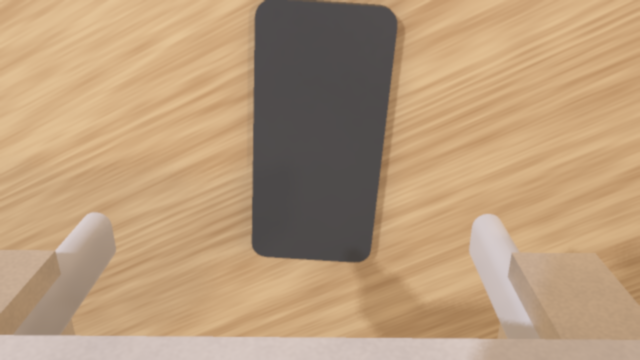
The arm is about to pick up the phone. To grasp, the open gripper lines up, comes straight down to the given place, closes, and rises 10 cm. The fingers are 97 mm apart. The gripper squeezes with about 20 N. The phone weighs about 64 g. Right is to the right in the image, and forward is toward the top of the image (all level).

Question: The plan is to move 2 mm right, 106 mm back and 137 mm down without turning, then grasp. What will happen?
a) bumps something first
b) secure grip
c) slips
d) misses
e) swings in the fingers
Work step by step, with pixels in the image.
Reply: Open fingertips: (230, 274) and (396, 275)
Their height above the table: 6 mm
Way in: clear.
Between the pads: nothing. They close 3 mm to the side of it.
Answer: d
